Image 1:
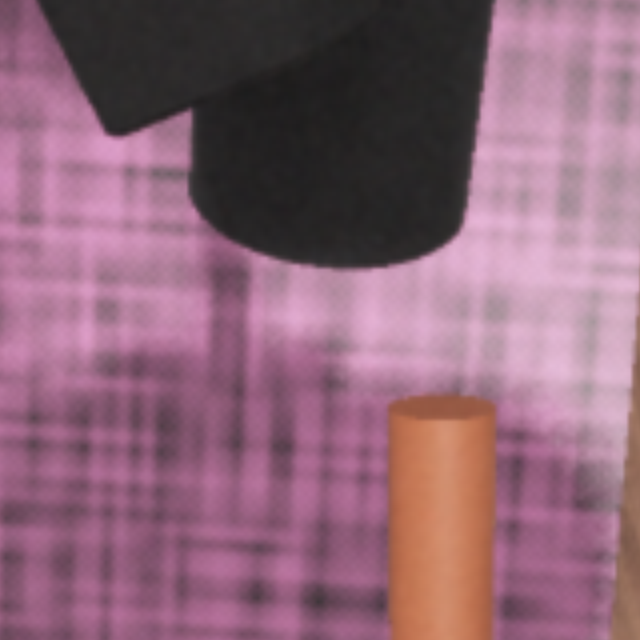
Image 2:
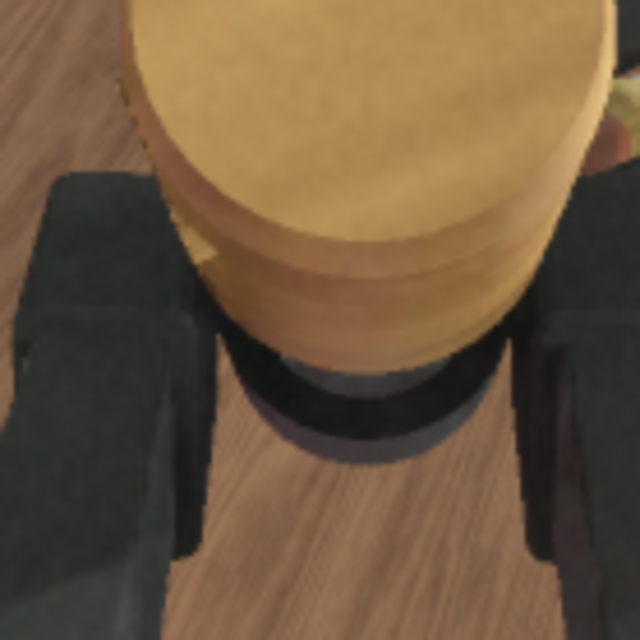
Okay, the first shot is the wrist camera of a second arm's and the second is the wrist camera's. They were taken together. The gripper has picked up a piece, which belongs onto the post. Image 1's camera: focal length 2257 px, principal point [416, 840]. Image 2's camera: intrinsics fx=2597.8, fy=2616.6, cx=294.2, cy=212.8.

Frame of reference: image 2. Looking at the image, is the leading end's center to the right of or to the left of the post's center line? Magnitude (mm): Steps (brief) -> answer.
Leading end at [365, 328], post at [456, 171]
Gap along the axis ≈ 11.2 mm
Pushed straight on, it lands at [405, 312]
Its miss has a component of 51.3 px left
Scale that way ≈ 14.44 px/mm
Offset = 51.3 / 14.44 = 3.6 mm
=> 3.6 mm left
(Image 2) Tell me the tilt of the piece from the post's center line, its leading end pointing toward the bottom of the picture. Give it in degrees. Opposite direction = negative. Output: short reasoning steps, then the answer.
Leading end at [365, 328]
50 mm back along its center line: [366, 179]
If it were straight, that would be at [99, 434]
The difference has a component of 255.5 px toward the top of the picture
At about 22.26 px/mm, that's 255.5 / 22.26 = 11.5 mm
Its tail end leans asin(11.5 / 50) = 13° that way, so its leading end points toward the bottom of the picture
=> 13
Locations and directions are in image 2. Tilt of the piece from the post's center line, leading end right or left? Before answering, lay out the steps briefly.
Leading end at [365, 328]
50 mm back along its center line: [366, 179]
If it were straight, that would be at [99, 434]
The difference has a component of 249.6 px right
At about 21.24 px/mm, that's 249.6 / 21.24 = 11.8 mm
Its tail end leans asin(11.8 / 50) = 14° that way, so its leading end points left
=> Left
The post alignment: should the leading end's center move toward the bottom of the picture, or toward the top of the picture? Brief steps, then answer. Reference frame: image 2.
Leading end at [365, 328], post at [456, 171]
Gap along the axis ≈ 11.2 mm
Pushed straight on, it lands at [405, 312]
Its miss has a component of 142.1 px toward the bottom of the picture
Scale that way ≈ 14.85 px/mm
Offset = 142.1 / 14.85 = 9.6 mm
=> Up
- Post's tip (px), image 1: [442, 407]
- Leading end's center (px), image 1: [327, 201]
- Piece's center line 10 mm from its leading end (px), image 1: [341, 47]
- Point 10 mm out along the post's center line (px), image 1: [443, 242]
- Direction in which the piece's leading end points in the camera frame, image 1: [-0.11, 0.73, 0.68]
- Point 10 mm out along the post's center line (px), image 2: [424, 177]
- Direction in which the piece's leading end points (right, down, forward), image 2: [0.03, 0.18, 0.98]
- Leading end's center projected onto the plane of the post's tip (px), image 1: [330, 379]
